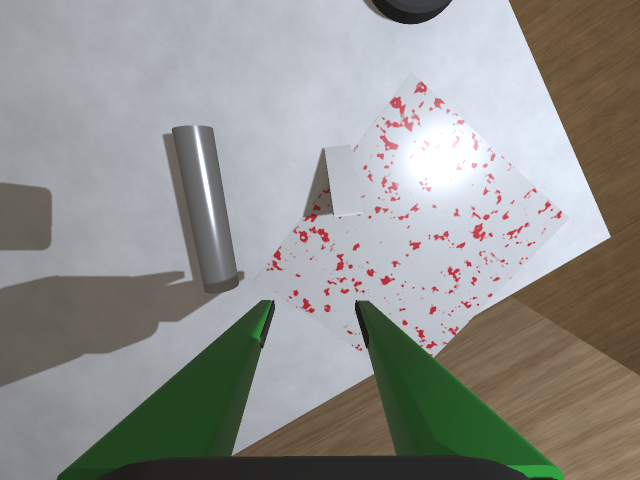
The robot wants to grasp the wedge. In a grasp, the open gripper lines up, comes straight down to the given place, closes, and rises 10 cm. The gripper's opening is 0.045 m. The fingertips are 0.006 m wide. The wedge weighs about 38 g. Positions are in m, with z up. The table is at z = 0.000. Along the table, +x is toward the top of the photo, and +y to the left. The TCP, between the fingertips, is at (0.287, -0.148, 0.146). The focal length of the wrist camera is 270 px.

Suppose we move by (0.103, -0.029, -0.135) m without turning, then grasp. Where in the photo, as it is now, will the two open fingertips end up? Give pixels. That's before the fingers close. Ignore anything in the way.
(321, 140) and (368, 140)

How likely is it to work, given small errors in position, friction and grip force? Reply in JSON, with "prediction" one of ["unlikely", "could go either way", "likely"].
{"prediction": "unlikely"}
